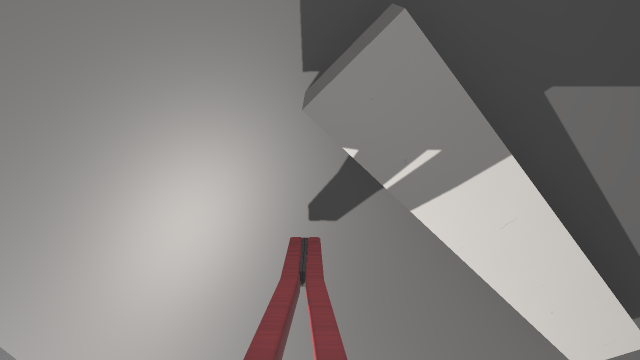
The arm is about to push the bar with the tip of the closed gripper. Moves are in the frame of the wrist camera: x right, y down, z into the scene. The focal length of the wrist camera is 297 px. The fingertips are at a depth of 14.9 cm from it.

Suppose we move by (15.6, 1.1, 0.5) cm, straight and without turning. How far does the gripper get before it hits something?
About 6.7 cm
